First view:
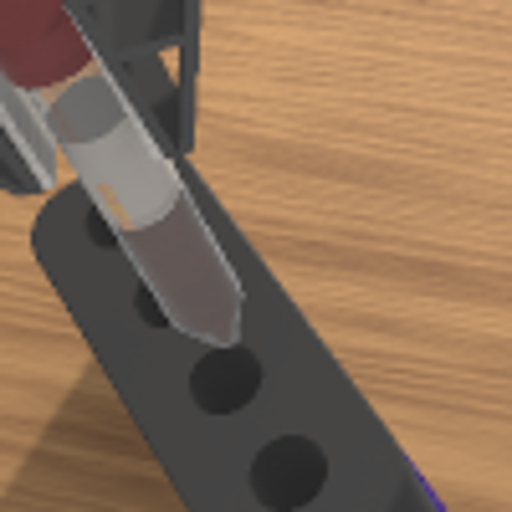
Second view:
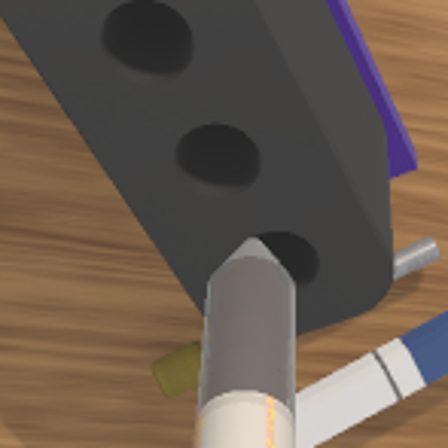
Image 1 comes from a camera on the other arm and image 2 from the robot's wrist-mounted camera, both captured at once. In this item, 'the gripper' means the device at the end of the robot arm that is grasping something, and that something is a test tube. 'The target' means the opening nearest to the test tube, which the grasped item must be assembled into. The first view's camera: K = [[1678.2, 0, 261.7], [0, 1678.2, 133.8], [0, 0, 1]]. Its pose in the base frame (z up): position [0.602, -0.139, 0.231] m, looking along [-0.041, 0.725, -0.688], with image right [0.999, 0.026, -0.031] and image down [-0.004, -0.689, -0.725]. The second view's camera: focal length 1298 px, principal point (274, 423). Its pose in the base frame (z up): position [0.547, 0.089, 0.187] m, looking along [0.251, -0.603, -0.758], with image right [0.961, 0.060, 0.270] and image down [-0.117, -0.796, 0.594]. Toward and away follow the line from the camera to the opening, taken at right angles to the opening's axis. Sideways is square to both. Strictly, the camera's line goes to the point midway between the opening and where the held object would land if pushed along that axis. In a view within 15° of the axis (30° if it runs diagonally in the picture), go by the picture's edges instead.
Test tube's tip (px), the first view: (227, 340)
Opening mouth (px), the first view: (225, 379)
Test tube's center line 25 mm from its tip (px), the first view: (164, 234)
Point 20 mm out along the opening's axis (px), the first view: (177, 311)
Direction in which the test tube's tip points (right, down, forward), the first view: [0.31, 0.63, 0.71]
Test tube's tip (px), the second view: (253, 247)
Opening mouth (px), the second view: (217, 161)
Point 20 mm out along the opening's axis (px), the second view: (208, 258)
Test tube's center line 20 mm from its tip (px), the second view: (248, 348)
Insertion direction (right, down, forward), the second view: [0.02, -0.72, 0.69]
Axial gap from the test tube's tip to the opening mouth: 14.2 mm
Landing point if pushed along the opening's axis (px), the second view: (257, 179)
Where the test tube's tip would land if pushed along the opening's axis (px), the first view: (260, 387)
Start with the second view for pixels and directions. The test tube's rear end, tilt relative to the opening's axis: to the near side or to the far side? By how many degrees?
4° to the near side
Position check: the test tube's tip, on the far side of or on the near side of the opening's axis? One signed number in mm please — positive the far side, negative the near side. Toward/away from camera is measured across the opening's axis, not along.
2.3
